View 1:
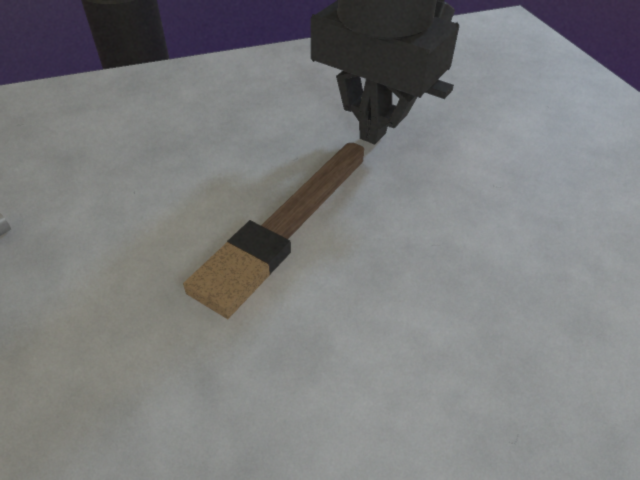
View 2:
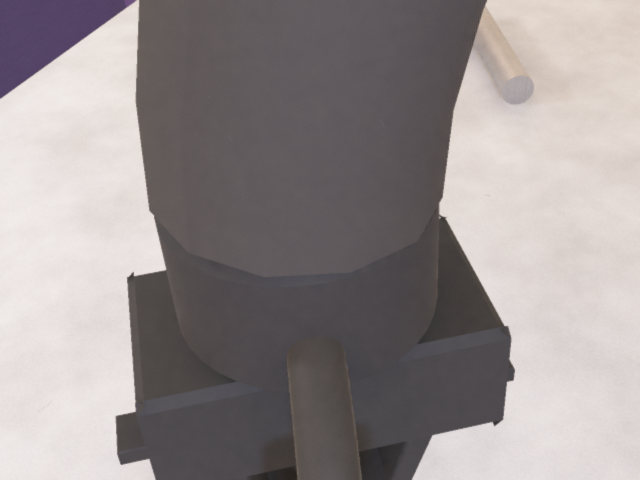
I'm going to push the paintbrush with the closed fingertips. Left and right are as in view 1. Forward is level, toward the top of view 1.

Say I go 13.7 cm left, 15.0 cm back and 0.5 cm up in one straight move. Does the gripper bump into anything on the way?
Yes.
